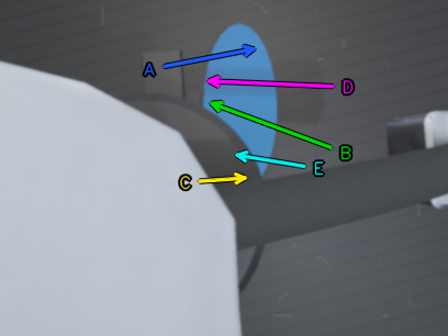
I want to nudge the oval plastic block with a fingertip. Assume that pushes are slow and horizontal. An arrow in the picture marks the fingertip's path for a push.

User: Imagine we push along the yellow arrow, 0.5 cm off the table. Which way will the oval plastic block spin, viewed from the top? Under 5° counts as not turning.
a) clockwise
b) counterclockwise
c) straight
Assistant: b

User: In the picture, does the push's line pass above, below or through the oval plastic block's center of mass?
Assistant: Below it

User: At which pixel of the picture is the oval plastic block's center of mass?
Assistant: (240, 108)

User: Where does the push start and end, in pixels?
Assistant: From (199, 181) to (244, 178)
